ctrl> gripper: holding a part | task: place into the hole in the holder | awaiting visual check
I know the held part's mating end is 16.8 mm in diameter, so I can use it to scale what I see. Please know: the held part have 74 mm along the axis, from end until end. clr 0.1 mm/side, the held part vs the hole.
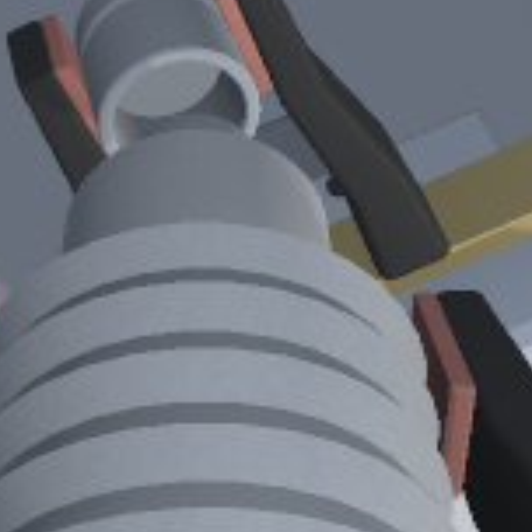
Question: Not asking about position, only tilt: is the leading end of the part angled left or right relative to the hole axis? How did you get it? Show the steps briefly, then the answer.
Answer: Leading end at (194, 170)
50 mm back along its center line: (200, 491)
If it were straight, that would be at (305, 498)
The difference has a component of 96.1 px left
At about 11.16 px/mm, that's 96.1 / 11.16 = 8.6 mm
Its rear end leans asin(8.6 / 50) = 10° that way, so its leading end points right
So: Right
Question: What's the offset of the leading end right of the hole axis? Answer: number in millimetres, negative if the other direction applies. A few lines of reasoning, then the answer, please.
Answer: Leading end at (194, 170), hole at (179, 120)
Gap along the axis ≈ 10.9 mm
Pushed straight in, it lands at (177, 119)
Its miss has a component of 2.5 px left
Scale that way ≈ 7.95 px/mm
Offset = 2.5 / 7.95 = 0.3 mm
So: -0.3
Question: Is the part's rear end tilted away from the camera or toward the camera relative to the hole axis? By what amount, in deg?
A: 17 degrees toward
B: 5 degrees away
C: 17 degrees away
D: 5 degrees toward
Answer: D
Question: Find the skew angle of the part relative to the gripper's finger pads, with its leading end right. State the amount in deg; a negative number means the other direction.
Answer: 0
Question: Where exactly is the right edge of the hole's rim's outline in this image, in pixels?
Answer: (243, 98)
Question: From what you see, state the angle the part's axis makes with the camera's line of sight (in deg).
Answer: 35 degrees
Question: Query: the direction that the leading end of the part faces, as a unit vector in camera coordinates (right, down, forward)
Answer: [0.02, -0.61, 0.79]
